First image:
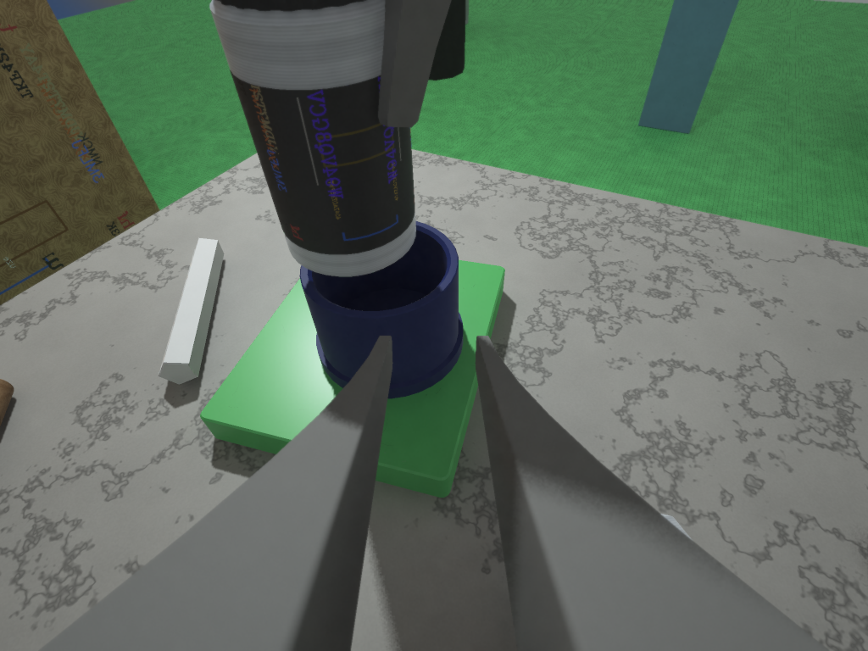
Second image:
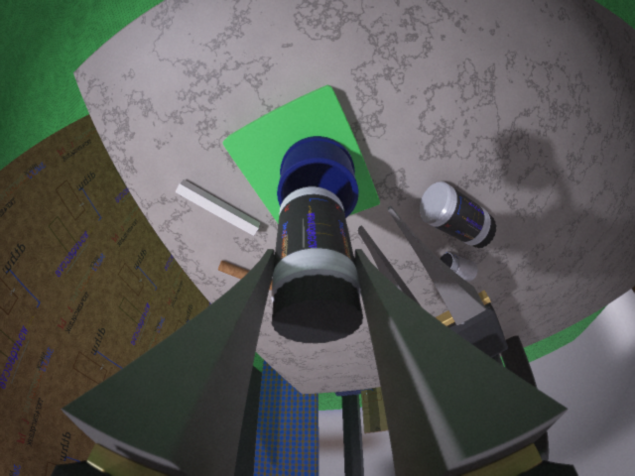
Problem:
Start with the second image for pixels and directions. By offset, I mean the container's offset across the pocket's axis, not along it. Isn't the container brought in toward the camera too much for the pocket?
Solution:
No
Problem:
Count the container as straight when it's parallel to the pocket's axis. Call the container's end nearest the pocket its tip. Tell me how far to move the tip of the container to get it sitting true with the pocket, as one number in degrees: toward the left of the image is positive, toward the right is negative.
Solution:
-2.3°
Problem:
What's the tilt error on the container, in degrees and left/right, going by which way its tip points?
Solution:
2.3° left
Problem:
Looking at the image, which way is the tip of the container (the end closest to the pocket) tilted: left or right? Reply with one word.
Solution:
left
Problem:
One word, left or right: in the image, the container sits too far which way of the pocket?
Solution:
left
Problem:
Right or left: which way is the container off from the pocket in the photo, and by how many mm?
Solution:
Left, 4 mm
